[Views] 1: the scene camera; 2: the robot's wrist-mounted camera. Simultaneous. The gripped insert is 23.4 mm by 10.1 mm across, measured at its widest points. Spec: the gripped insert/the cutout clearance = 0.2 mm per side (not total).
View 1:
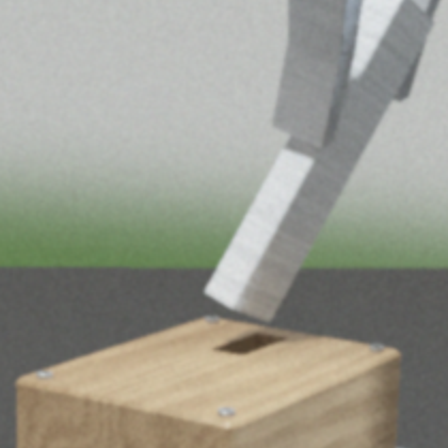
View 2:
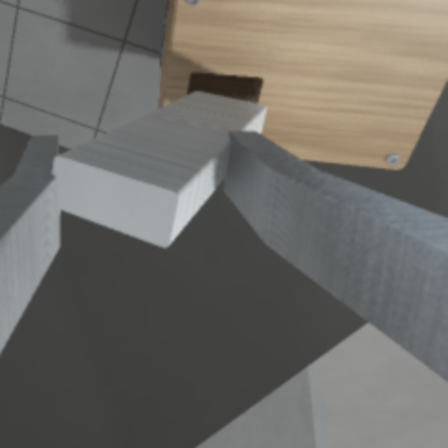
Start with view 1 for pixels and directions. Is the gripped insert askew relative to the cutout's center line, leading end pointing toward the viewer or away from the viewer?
toward
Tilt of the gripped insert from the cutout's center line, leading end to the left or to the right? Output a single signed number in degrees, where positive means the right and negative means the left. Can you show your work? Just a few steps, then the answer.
Leading end at (237, 307)
50 mm back along its center line: (329, 141)
If it were straight, that would be at (243, 118)
The difference has a component of 87.1 px to the right
At about 3.83 px/mm, that's 87.1 / 3.83 = 22.7 mm
Its tail end leans asin(22.7 / 50) = 27° that way, so its leading end points to the left
So: -27
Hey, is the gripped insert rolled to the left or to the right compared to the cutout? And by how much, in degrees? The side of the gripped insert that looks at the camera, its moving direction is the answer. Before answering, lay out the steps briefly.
Across its leading end, its midline runs from (223, 298) to (252, 316)
Matched to the cutout, that would run from (223, 298) to (252, 316)
So it's rolled about 0°
So: 0 deg
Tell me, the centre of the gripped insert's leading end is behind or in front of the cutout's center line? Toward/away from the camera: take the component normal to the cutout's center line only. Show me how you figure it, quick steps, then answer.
View 1: leading end at (237, 307), cutout at (250, 343)
View 2: leading end at (226, 112), cutout at (224, 88)
Let g be the gap along the axis, d the offset away from view 1's camera, and s the offset to the right in view 1
s ≈ -3.5 mm
In view 1 it looks 9.6 mm out along the axis: 0.97 g + 0.24 d = 9.6
In view 2 it looks -0.5 mm across the axis (right is positive): -0.97 d - 0.25 s = -0.5
Solving: g = 9.5 mm, d = 1.4 mm
So: behind
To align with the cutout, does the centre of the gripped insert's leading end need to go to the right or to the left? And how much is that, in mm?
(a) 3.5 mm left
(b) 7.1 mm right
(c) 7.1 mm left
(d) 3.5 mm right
d
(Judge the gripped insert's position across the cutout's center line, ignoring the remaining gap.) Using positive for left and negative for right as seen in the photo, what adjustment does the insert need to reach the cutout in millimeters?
-3.5 mm
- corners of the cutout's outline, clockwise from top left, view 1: (209, 349), (256, 332), (289, 338), (243, 355)
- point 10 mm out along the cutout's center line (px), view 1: (251, 307)
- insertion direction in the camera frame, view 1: [-0.04, 0.97, 0.24]
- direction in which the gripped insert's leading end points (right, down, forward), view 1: [-0.48, 0.87, 0.08]
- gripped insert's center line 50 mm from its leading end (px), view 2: (180, 146)
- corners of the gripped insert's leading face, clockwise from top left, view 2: (194, 90), (267, 105), (260, 136), (188, 119)
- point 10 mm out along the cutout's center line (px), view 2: (226, 103)
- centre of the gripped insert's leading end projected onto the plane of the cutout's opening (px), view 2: (224, 97)
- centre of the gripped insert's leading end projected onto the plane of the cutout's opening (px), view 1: (237, 342)
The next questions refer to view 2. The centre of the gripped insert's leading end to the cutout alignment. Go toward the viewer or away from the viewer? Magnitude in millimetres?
toward, 3.8 mm
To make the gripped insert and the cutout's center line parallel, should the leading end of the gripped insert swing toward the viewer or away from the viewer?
toward
